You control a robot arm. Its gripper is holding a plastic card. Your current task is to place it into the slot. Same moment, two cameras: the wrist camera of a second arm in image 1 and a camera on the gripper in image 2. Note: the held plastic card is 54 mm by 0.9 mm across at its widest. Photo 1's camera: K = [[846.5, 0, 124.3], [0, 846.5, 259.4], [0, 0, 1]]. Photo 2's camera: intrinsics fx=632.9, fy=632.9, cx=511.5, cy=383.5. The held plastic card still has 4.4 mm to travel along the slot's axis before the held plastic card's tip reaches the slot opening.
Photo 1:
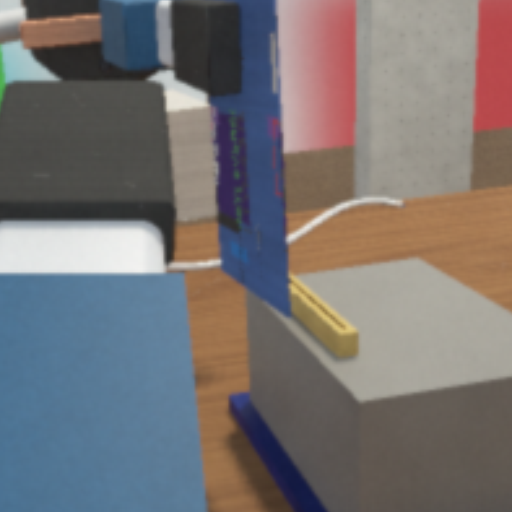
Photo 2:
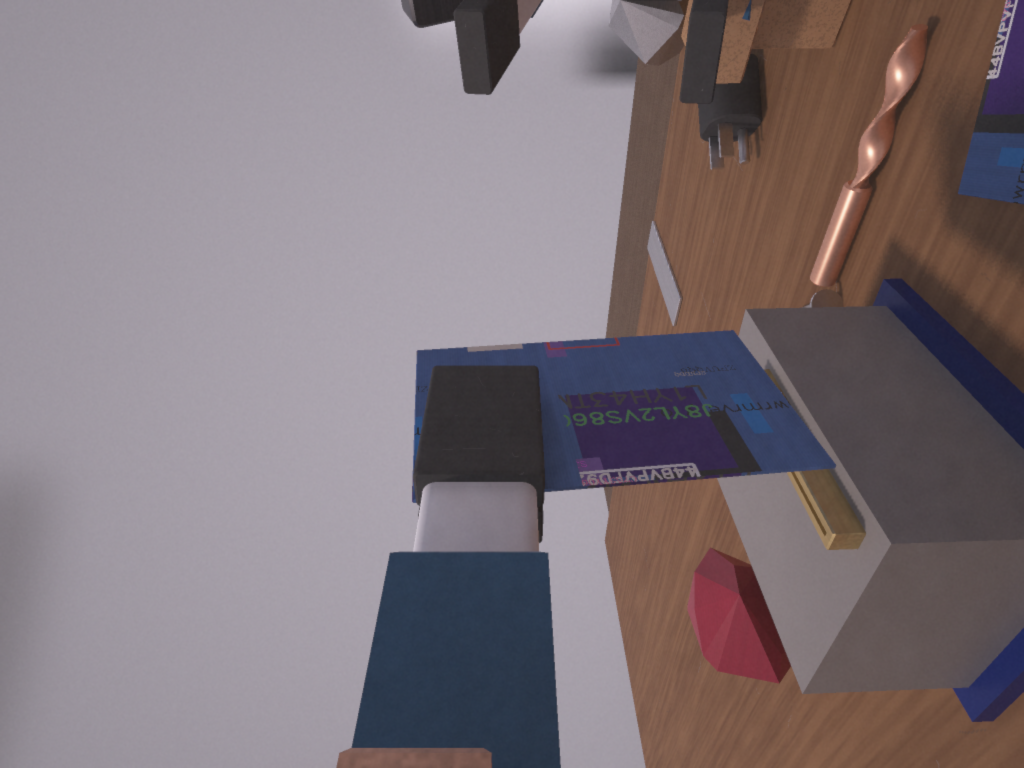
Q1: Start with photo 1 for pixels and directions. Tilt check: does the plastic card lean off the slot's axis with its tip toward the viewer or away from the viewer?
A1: Toward
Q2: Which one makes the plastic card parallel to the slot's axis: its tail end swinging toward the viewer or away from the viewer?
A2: Toward
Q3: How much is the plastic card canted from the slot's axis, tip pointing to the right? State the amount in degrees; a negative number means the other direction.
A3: +1.1
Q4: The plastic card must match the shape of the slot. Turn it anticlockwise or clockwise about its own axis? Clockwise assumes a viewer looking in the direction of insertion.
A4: Clockwise
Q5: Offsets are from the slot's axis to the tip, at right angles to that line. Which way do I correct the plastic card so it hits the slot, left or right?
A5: right
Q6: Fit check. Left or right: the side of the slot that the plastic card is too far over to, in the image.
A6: Left
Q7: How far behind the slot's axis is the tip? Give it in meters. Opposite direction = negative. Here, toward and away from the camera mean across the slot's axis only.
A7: -0.0078
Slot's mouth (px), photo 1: (307, 295)
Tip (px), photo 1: (252, 292)
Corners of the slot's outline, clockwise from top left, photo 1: (275, 268), (279, 268), (346, 327), (341, 328)
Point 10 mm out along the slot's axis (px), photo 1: (306, 263)
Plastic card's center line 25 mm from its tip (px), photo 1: (247, 208)
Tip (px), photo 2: (777, 389)
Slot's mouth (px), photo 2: (779, 448)
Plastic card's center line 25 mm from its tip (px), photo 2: (675, 396)
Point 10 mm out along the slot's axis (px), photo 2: (740, 449)
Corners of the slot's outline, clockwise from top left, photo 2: (746, 381), (824, 529), (822, 533), (745, 385)
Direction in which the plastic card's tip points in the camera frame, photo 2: [0.99, -0.07, 0.08]
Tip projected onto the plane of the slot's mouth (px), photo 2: (796, 388)
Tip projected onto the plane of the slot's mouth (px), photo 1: (252, 306)
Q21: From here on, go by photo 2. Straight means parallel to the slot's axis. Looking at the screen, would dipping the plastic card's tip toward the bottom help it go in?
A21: Yes
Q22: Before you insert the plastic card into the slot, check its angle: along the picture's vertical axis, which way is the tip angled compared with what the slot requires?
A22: Up
